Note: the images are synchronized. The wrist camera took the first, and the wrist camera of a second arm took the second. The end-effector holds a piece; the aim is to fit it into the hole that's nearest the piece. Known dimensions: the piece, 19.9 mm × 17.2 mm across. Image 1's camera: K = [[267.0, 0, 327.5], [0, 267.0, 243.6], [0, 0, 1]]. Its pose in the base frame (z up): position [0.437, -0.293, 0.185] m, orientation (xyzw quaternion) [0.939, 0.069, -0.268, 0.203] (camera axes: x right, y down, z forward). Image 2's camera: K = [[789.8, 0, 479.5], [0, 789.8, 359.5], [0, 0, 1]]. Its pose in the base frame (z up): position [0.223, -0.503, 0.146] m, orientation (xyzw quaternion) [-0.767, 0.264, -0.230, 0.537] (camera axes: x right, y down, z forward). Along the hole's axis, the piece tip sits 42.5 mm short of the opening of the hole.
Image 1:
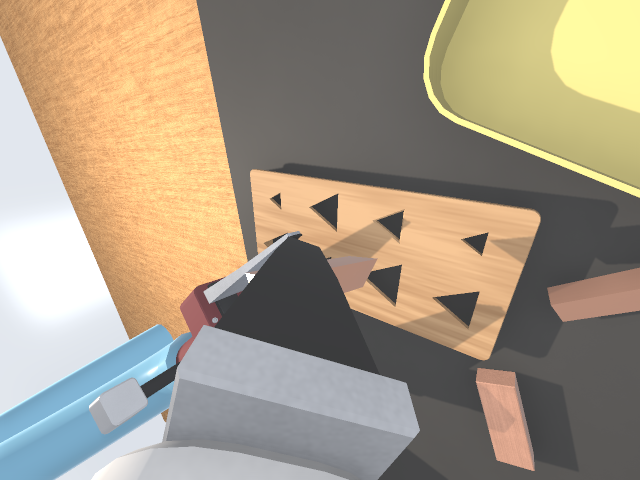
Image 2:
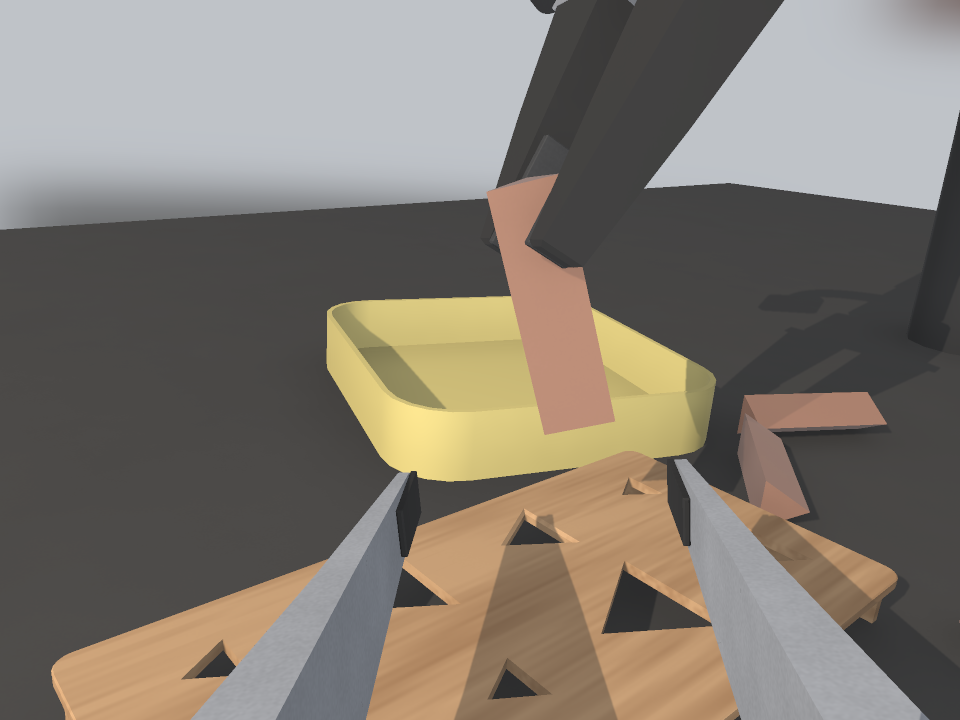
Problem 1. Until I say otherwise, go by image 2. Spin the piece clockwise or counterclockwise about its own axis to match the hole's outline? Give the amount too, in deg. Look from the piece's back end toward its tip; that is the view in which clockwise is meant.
16 degrees counterclockwise

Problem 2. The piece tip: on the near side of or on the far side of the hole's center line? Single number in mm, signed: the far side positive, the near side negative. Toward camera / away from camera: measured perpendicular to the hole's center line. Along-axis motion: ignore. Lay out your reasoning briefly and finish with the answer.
Image 2: tip at (579, 420), hole at (534, 531)
Image 1: tip at (362, 267), hole at (392, 224)
Let g be the gap along the axis, d the offset away from image 2's camera, and s the offset to the right in image 2
s ≈ 9.4 mm
In image 2 it looks 32.0 mm out along the axis: 0.86 g + 0.5 d - 0.01 s = 32.0
In image 1 it looks 27.9 mm out along the axis: 0.44 g - 0.89 d + 0.14 s = 27.9
Solving: g = 42.5 mm, d = -8.9 mm
=> -8.9

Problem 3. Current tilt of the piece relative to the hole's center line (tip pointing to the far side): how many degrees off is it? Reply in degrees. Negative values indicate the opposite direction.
0
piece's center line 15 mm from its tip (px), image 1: (346, 270)
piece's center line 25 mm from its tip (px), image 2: (560, 337)
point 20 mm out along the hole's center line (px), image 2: (540, 473)
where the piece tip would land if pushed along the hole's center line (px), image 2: (563, 550)
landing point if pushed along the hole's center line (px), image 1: (389, 242)

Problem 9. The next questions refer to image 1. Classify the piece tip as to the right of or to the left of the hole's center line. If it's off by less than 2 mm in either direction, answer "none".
none

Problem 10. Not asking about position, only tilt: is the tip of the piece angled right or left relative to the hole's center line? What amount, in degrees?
11 degrees right

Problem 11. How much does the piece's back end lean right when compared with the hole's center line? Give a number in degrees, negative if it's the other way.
-11
